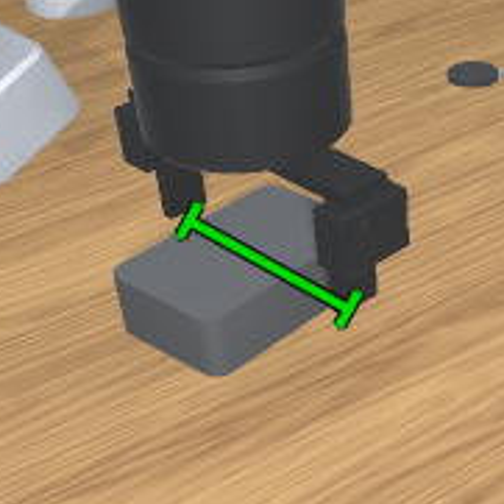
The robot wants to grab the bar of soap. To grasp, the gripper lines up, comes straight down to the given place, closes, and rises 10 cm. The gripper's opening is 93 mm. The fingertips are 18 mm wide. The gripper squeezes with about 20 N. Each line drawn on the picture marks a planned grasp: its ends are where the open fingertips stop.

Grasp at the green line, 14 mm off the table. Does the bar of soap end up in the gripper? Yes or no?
Yes
